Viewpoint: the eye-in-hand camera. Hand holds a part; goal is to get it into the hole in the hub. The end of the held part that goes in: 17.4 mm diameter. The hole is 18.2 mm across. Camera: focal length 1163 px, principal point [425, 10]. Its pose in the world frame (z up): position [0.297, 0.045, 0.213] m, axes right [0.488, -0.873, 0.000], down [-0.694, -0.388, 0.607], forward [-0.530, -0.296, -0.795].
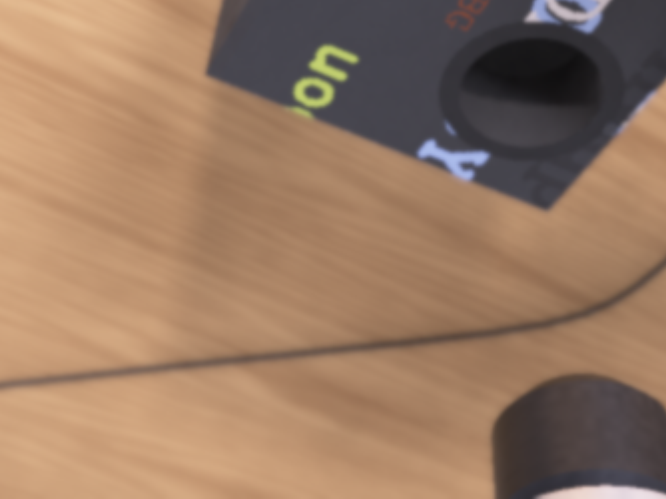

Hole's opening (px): [531, 94]
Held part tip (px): [578, 410]
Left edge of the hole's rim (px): [459, 101]
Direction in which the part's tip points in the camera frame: [0.00, -0.61, 0.79]
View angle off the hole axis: 41.8 degrees
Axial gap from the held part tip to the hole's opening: 42.8 mm
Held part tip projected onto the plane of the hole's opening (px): [543, 112]
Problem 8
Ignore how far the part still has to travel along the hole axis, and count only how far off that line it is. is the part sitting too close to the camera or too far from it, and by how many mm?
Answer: too far from the camera, 3.4 mm
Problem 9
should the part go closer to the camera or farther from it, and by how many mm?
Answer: closer to the camera, 3.4 mm
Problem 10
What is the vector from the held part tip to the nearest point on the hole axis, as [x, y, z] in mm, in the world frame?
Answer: [2.0, 3.0, 0.0]
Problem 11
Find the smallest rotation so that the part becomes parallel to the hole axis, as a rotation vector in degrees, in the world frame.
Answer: [0, 0, 0]
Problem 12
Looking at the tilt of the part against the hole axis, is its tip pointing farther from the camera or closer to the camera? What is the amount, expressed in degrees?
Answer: 0.0 degrees
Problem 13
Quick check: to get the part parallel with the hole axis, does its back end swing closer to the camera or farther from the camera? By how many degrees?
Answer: 0.0 degrees
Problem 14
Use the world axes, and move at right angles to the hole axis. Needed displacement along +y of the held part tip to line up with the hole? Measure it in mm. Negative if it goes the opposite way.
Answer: 3.0
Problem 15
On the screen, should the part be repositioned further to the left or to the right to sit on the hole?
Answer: It should be repositioned further to the left.
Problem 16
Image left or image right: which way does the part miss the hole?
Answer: Image right
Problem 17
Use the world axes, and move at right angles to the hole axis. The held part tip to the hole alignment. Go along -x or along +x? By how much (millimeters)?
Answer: 2.0 mm +x
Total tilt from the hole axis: 0.0 degrees
